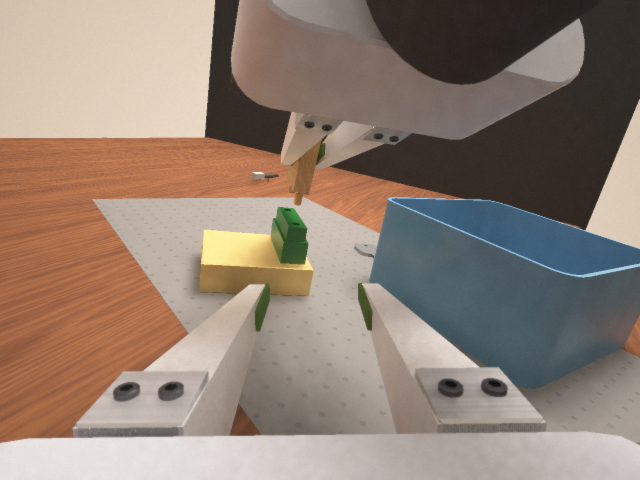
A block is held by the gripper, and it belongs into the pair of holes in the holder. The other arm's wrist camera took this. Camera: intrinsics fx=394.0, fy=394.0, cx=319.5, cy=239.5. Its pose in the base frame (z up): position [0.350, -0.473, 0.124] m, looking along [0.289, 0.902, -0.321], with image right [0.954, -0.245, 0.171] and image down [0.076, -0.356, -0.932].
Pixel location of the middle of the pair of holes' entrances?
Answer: [291, 216]

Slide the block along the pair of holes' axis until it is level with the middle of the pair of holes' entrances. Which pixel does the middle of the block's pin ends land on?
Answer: [291, 216]

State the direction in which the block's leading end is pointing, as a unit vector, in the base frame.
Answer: [-0.05, 0.01, -1.00]

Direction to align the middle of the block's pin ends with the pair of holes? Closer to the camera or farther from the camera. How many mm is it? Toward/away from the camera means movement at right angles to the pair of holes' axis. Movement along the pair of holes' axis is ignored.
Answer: Can't tell exactly from this view: probably between 9.0 mm closer and 2.0 mm farther. I'd look again from closer, or from another side.

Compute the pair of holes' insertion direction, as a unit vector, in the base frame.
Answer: [0.00, 0.00, -1.00]

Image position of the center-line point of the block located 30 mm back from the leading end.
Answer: [303, 155]

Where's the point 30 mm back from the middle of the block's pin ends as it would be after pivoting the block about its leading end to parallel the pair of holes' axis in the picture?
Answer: [300, 155]

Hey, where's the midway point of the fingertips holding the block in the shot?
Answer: [300, 162]

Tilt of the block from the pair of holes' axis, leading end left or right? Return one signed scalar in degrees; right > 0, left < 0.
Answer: -3

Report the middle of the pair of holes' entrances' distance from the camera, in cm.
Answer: 28.1 cm

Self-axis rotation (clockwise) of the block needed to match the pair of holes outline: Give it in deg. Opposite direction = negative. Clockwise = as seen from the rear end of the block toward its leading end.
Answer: -4

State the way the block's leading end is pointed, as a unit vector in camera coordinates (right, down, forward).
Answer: [-0.22, 0.92, 0.31]

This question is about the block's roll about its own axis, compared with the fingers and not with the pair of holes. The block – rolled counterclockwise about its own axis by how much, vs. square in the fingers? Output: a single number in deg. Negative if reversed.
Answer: -4
